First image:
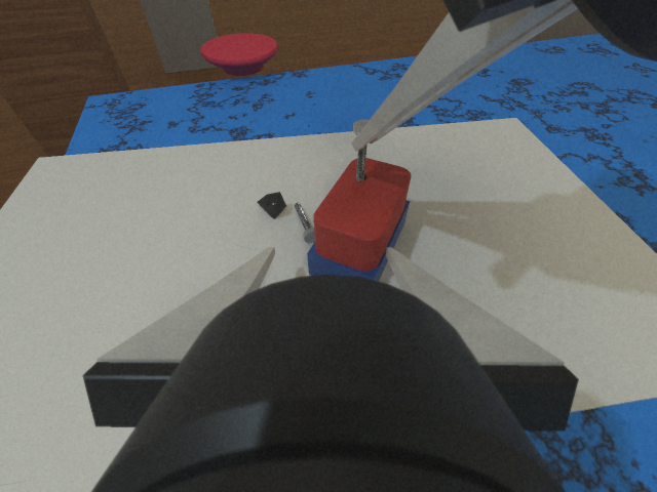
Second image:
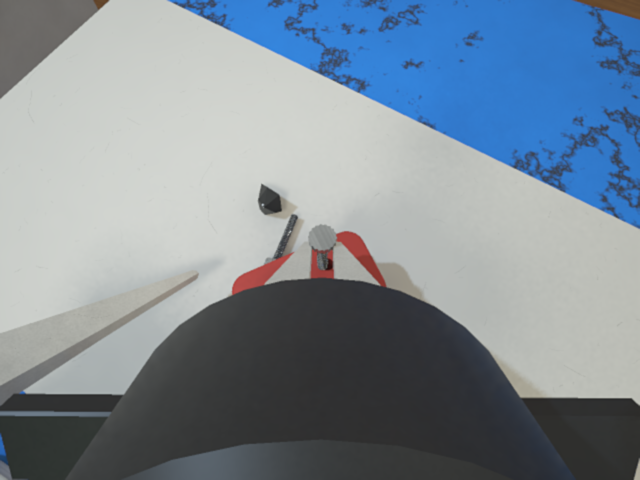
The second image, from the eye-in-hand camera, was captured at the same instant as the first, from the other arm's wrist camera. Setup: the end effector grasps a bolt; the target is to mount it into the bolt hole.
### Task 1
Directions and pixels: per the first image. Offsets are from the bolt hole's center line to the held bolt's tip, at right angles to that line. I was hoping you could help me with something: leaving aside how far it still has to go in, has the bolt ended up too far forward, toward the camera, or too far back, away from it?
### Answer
forward
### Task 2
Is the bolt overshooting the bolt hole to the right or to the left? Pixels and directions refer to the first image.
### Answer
left
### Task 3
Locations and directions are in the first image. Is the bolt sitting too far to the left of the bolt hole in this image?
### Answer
Yes
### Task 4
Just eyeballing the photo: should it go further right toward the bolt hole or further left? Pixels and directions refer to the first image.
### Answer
It should go further right.
